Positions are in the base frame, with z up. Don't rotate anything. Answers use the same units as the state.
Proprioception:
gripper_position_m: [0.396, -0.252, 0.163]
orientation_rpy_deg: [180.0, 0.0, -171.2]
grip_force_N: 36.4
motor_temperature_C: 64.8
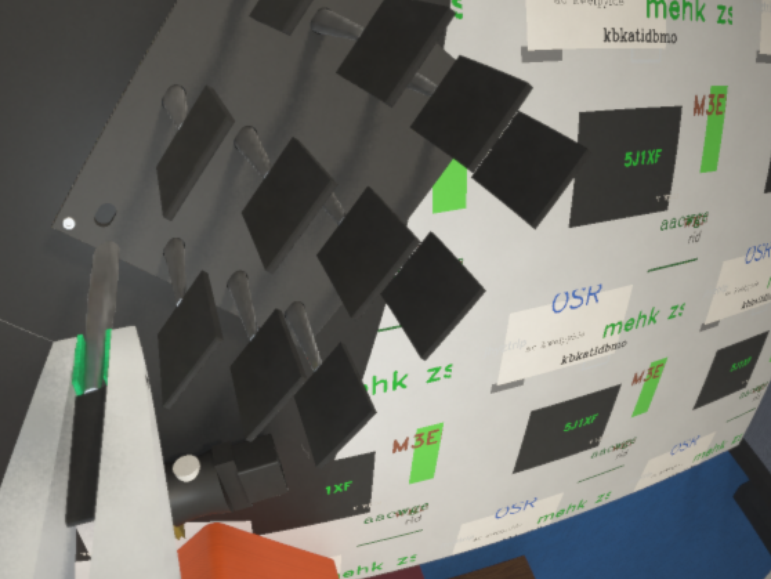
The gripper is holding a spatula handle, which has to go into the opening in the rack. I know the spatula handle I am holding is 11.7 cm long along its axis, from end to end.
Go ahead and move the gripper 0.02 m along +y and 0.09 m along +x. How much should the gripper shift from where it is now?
[0.090, 0.020, 0.000]
